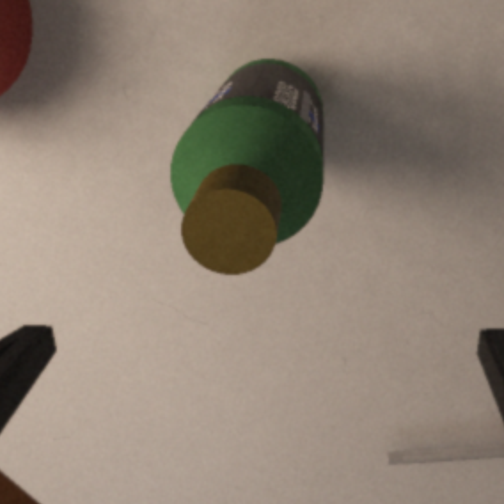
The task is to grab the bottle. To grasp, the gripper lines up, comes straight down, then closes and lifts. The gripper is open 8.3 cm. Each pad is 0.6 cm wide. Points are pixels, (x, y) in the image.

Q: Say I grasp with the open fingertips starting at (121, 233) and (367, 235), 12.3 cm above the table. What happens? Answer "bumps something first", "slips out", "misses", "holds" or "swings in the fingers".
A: slips out
